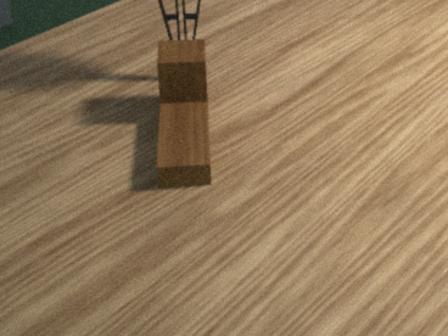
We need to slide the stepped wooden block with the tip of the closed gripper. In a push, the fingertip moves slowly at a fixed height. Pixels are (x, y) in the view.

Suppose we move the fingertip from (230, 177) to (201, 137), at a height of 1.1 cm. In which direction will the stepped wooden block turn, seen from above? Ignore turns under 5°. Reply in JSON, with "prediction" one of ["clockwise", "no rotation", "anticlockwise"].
{"prediction": "clockwise"}
